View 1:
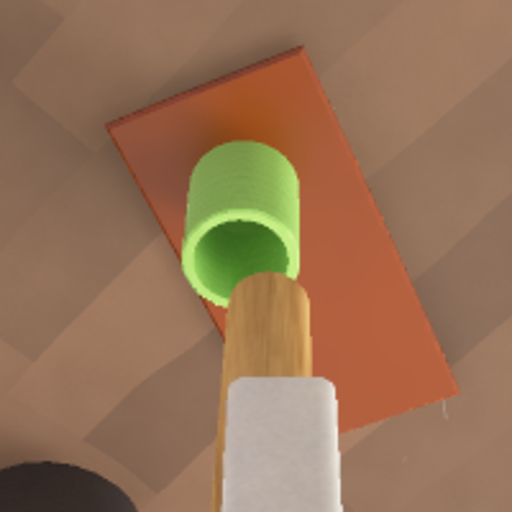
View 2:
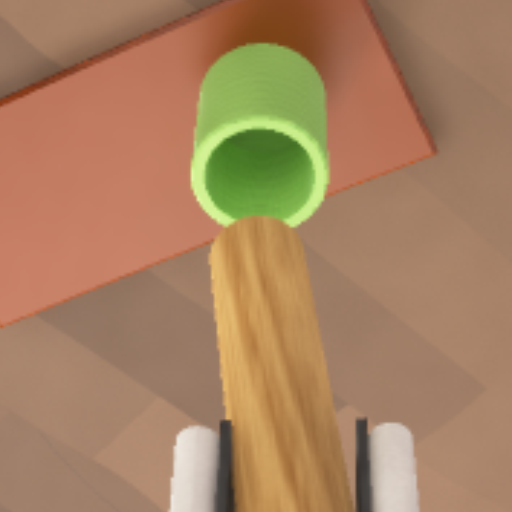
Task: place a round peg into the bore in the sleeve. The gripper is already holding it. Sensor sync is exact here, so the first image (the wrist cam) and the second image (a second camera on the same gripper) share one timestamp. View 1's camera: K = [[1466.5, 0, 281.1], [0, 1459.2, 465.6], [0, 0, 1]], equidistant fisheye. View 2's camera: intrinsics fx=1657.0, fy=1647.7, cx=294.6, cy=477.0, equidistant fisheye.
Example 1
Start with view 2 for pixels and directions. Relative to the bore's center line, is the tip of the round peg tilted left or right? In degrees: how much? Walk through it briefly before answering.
Tip at (257, 256)
30 mm back along its center line: (278, 398)
If it were straight, that would be at (251, 401)
The difference has a component of 26.1 px right
At about 9.31 px/mm, that's 26.1 / 9.31 = 2.8 mm
Its rear end leans asin(2.8 / 30) = 5° that way, so its tip points left
=> left, 5°
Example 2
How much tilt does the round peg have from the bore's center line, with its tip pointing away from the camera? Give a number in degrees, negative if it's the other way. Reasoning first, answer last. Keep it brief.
If it were straight, the round peg would be seen about 32° from end-on
It's seen about 31° from end-on
Its rear end leans 32 - 31 = 1° towards the camera, so its tip points away from the camera
=> 1
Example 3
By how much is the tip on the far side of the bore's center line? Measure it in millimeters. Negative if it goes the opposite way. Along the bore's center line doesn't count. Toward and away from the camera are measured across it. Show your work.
View 2: tip at (257, 256), bore at (259, 177)
View 1: tip at (268, 308), bore at (240, 261)
Let g be the gap along the axis, d the offset away from view 2's camera, and s the offset to the right in view 2
s ≈ 0.0 mm
In view 2 it looks 9.7 mm out along the axis: 0.48 g + 0.88 d = 9.7
In view 1 it looks 4.2 mm across the axis (right is positive): 1.0 d + 0.01 s = 4.2
Solving: g = 12.5 mm, d = 4.2 mm
=> 4.2
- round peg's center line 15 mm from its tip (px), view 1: (267, 360)
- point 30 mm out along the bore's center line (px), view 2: (254, 305)
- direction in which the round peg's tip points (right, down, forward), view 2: [-0.09, -0.62, 0.78]
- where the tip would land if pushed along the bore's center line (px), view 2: (258, 205)
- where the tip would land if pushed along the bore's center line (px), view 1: (269, 262)
